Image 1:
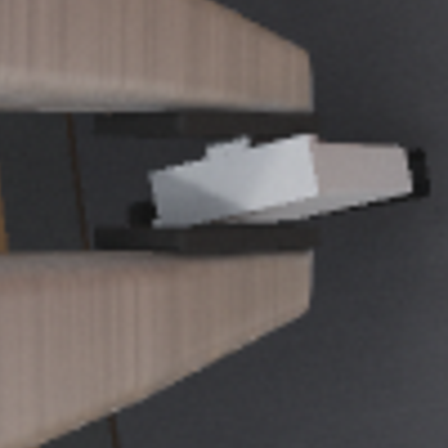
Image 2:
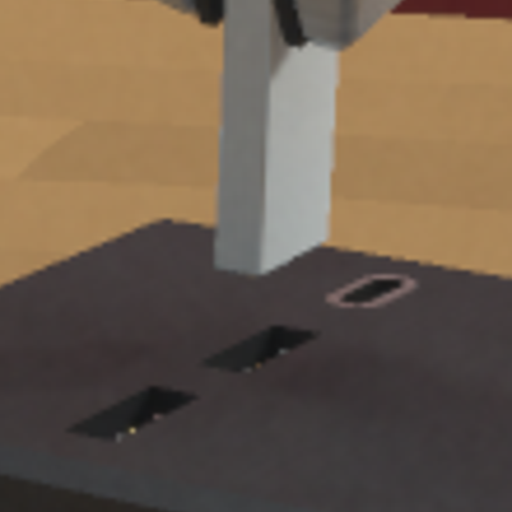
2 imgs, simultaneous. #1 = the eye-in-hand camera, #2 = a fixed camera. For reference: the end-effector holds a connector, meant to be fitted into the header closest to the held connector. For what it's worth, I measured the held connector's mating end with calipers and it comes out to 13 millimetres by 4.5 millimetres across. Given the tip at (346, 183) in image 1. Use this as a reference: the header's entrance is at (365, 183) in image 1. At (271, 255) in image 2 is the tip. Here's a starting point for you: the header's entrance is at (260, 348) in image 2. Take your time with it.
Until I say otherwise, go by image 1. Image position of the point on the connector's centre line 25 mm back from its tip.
(246, 183)

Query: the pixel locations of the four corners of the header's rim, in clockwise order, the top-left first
(300, 170), (424, 147), (431, 196), (307, 218)

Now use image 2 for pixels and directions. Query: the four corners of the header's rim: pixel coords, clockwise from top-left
(194, 364), (274, 324), (323, 333), (245, 374)

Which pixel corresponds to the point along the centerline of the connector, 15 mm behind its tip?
(280, 82)

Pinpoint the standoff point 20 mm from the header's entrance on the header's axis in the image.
(262, 120)

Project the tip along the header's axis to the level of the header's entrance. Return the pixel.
(270, 346)

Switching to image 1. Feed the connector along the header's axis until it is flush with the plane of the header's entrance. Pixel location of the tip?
(374, 186)

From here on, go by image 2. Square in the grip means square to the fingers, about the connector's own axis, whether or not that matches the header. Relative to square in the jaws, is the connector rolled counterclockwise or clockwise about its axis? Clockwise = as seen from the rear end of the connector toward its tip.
counterclockwise

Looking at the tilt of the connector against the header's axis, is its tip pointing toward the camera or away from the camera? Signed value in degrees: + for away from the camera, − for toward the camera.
1

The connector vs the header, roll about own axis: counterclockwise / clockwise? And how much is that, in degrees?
counterclockwise, 3 degrees

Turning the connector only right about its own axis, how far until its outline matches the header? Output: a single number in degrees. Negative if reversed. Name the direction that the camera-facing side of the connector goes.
-3

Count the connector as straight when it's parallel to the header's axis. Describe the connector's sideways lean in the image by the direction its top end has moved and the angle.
Right, 2°

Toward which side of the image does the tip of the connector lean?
Left
